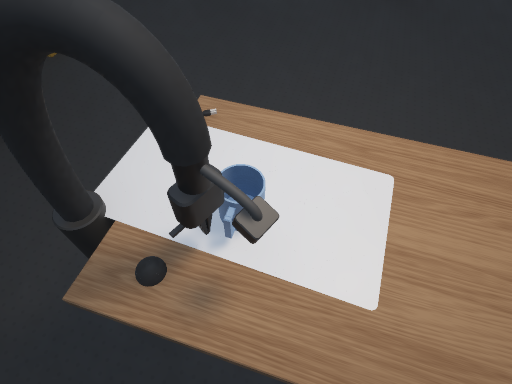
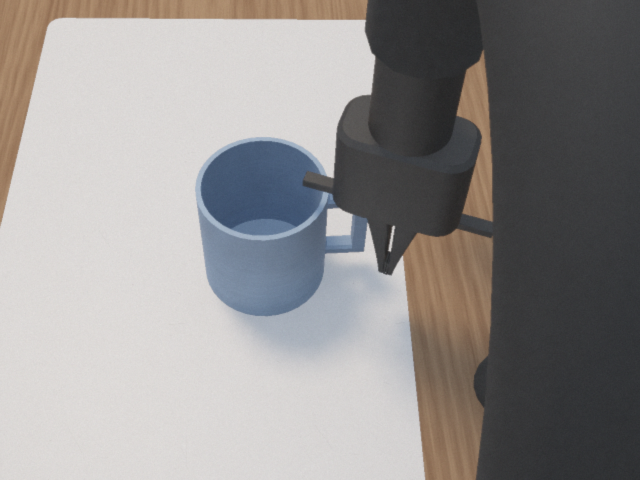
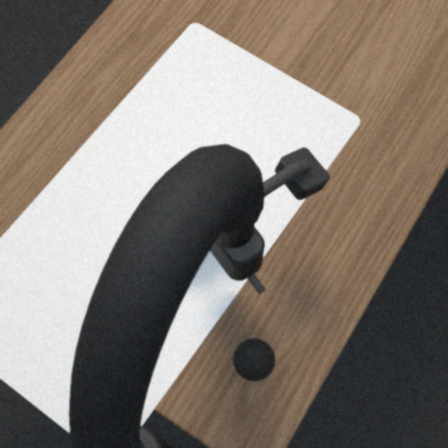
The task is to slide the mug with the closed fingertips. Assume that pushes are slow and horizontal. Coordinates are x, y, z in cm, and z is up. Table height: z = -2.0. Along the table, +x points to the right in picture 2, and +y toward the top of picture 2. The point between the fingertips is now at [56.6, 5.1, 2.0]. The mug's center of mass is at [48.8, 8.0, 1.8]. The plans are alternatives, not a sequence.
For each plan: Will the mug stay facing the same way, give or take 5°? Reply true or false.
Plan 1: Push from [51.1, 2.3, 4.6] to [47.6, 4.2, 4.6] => false
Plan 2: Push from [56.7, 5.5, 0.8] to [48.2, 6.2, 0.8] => false
